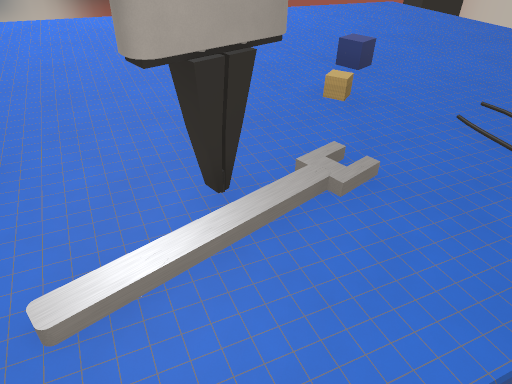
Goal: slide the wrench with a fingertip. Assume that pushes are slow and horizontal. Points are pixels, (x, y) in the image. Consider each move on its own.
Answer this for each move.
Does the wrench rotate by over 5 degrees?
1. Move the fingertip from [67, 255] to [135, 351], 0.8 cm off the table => Yes.
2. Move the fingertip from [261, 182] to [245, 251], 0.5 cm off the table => No.
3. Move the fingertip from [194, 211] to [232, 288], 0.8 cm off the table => Yes.
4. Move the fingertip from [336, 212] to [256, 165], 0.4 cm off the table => Yes.
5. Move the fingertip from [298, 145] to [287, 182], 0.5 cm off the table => No.
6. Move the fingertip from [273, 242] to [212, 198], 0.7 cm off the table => Yes.
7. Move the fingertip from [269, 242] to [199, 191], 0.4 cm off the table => Yes.
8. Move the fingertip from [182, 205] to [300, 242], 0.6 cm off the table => Yes.
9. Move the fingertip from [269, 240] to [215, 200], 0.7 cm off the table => Yes.
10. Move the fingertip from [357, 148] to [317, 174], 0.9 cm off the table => No.
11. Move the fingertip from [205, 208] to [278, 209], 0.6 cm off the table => No.
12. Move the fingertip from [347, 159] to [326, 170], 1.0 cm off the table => No.
